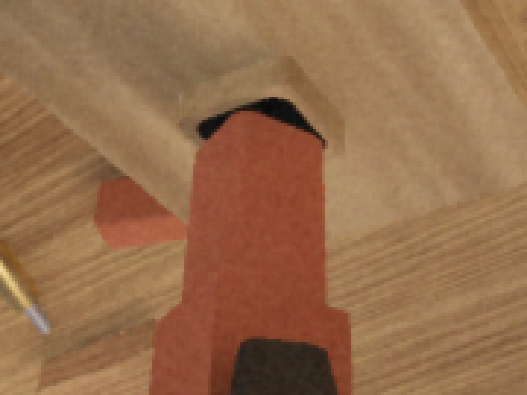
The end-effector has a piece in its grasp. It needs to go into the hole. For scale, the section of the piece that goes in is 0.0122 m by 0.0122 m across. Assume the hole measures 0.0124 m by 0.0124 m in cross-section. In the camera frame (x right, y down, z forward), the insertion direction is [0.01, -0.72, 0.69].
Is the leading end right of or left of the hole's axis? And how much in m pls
0.000 m
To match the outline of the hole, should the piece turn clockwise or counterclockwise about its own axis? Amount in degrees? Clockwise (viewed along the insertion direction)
clockwise, 28 degrees
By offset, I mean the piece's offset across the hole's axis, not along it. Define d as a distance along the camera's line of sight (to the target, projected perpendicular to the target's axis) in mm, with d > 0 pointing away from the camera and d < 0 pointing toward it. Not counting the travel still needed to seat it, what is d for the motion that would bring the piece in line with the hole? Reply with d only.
-1
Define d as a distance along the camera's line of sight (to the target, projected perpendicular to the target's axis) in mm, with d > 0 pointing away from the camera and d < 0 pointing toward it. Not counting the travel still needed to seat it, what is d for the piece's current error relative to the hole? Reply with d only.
1
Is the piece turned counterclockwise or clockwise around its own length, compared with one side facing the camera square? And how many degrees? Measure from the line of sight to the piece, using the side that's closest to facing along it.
clockwise, 30 degrees
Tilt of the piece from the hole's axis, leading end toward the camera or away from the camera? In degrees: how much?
0 degrees
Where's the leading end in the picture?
[258, 148]
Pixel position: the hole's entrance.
[262, 137]
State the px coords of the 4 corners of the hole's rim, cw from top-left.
[188, 124], [282, 91], [334, 149], [244, 178]
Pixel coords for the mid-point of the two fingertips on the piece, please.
[257, 390]
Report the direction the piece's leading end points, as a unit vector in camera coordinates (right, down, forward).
[0.01, -0.72, 0.69]
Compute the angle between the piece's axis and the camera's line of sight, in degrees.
55 degrees
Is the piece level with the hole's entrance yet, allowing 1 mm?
yes
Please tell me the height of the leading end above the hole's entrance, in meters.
0.001 m
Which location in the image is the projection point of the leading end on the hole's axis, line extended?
[262, 141]
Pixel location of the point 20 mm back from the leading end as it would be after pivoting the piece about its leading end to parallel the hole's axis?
[252, 310]
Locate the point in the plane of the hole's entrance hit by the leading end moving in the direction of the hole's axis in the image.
[258, 144]
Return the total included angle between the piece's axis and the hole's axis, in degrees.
0 degrees
